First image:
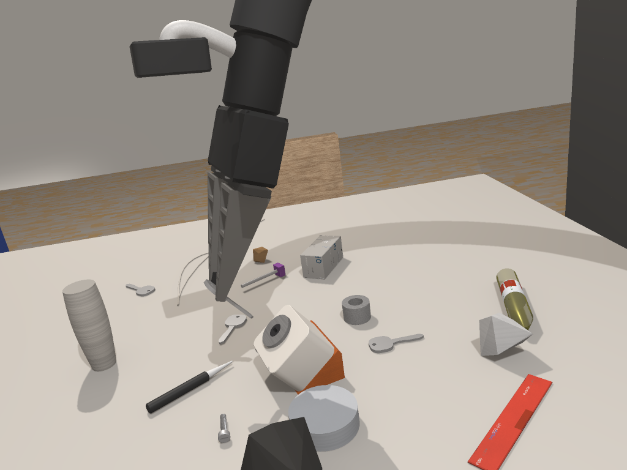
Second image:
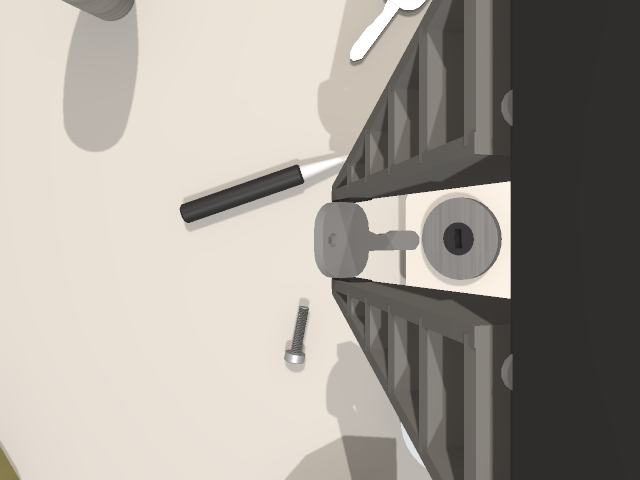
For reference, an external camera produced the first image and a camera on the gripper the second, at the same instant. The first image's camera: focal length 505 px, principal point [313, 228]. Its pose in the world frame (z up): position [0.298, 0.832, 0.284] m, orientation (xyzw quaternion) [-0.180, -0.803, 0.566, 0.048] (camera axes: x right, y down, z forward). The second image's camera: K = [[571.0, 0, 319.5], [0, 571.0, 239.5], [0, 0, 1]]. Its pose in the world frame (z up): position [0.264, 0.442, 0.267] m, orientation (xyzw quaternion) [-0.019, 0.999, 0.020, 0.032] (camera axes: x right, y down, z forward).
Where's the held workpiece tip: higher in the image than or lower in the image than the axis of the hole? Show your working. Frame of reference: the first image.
Tip at [252, 317], hole at [275, 330]
Gap along the axis ≈ 25.9 mm
Pushed straight in, it lands at [272, 332]
Its miss has a component of 3.2 px down in the image
Scale that way ≈ 1.15 px/mm
Offset = 3.2 / 1.15 = 2.8 mm
Answer: lower
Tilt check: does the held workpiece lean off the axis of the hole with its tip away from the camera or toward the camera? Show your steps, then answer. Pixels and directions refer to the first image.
If it were straight, the held workpiece would be seen about 60° from end-on
It's seen about 62° from end-on
Its rear end leans 62 - 60 = 2° away from the camera, so its tip points toward the camera
Answer: toward
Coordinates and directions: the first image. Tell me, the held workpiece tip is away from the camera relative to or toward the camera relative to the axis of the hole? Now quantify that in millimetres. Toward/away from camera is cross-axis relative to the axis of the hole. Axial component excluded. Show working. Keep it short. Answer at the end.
The first image: tip at [252, 317], hole at [275, 330]
The second image: tip at [416, 240], hole at [458, 238]
Let g be the gap along the axis, d the offset away from the first image's camera, and s the offset downward in the first image
s ≈ 2.8 mm
In the first image it looks 22.3 mm out along the axis: 0.84 g + 0.54 d = 22.3
In the second image it looks -0.8 mm across the axis (down is positive): -1.0 d + 0.09 s = -0.8
Solving: g = 25.9 mm, d = 1.1 mm
Answer: away, 1.1 mm
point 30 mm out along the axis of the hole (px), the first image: [251, 312]
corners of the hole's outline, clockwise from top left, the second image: [454, 229], [461, 229], [461, 248], [454, 248]
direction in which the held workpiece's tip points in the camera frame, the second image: [0.65, 0.00, 0.76]
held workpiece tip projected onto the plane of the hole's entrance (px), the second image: [451, 237]
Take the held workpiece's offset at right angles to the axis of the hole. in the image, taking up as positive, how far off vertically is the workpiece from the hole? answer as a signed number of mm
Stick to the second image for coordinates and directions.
+0.8 mm
